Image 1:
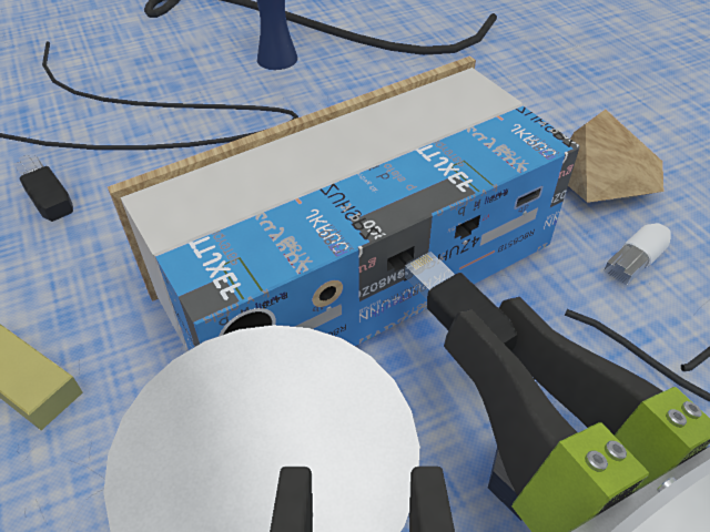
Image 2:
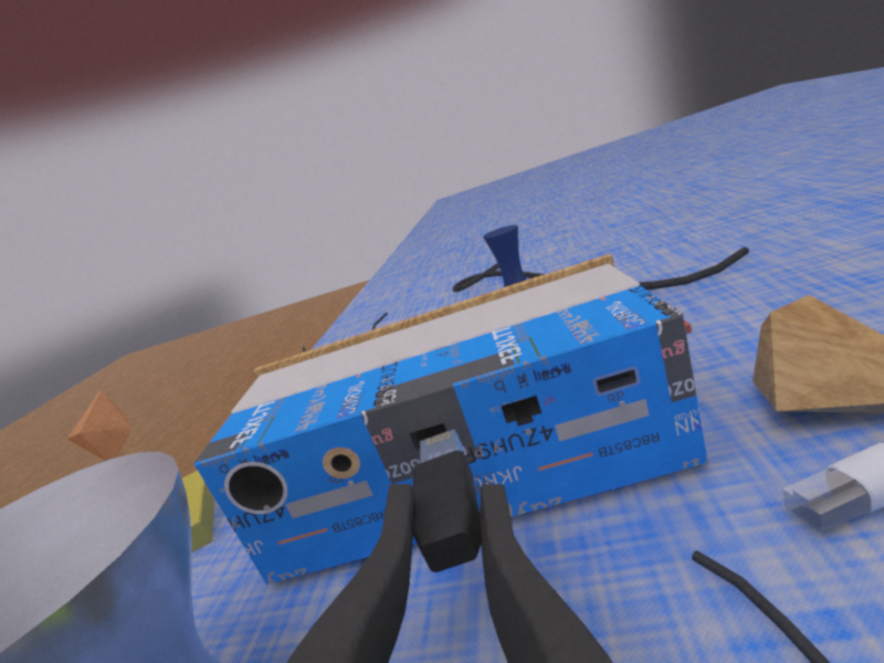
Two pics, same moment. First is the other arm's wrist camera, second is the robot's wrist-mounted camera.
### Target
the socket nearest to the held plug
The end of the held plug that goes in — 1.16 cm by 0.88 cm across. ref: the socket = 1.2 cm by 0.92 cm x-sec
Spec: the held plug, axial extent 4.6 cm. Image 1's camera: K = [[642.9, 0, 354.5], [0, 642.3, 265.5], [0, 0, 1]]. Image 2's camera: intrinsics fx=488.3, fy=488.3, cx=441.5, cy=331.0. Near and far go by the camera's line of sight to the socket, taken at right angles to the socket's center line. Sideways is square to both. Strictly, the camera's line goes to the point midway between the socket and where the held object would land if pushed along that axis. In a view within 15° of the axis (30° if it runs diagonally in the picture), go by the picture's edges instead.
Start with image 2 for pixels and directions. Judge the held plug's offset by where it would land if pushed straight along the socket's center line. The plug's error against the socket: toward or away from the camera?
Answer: Toward
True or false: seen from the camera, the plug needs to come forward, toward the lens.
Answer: False
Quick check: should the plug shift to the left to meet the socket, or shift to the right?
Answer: It should shift to the left.
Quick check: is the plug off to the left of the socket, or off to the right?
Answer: It's off to the right.
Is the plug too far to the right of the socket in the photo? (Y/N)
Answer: Y
